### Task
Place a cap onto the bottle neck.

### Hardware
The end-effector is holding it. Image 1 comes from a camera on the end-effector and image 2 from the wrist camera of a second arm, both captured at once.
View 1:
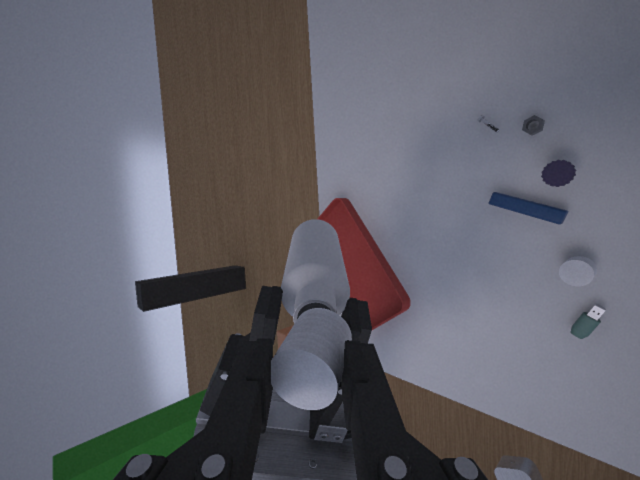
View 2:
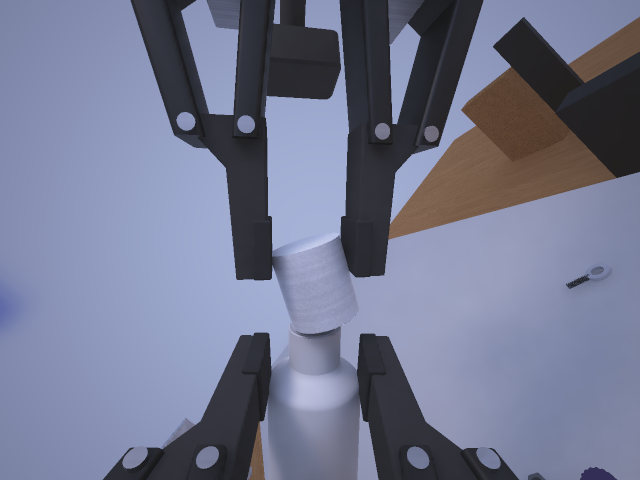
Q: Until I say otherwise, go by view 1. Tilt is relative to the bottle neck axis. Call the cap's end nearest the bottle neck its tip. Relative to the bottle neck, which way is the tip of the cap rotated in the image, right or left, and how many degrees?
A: Right, 16.7 degrees
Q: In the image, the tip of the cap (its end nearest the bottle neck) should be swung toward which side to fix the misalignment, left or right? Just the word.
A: left
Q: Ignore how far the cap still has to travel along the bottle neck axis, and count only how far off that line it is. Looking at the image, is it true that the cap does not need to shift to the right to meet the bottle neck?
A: Yes
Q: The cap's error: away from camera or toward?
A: Away from the camera.
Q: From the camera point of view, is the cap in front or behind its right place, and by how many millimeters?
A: Behind, 3.8 mm
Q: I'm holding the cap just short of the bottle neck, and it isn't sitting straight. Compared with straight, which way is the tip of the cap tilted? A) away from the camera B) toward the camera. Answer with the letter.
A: A
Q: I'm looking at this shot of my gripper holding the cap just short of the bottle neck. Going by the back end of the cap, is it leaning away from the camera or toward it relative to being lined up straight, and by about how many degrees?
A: Toward the camera, 2.2°
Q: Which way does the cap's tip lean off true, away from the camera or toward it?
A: Away
